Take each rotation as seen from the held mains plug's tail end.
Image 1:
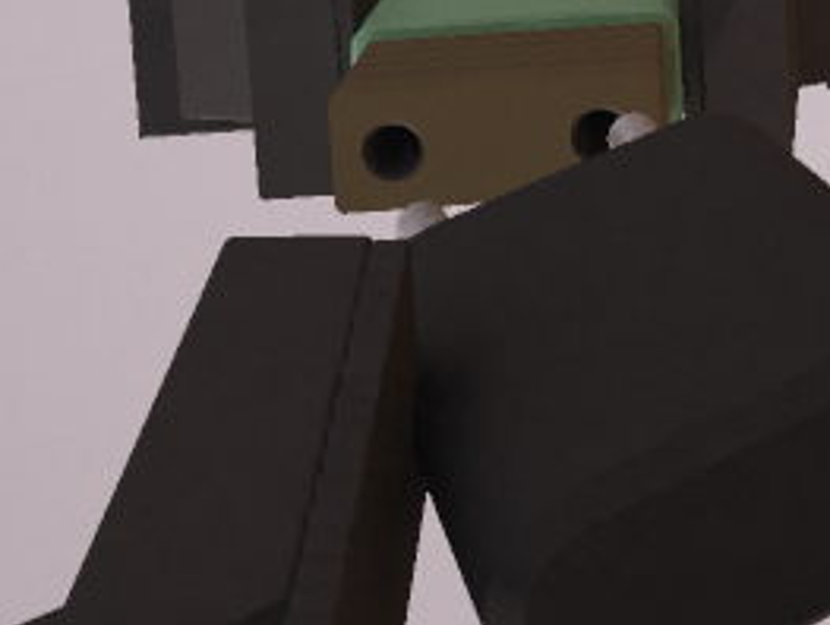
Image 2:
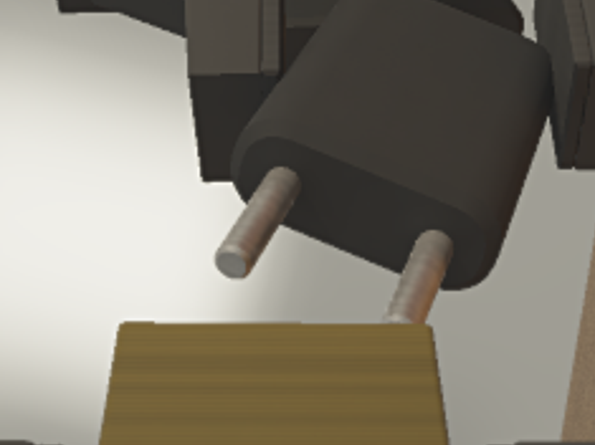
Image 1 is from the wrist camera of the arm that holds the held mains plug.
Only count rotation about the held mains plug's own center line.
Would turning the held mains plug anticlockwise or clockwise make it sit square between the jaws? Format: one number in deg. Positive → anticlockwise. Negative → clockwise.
-17
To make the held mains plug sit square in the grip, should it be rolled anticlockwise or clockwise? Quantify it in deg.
clockwise, 17°
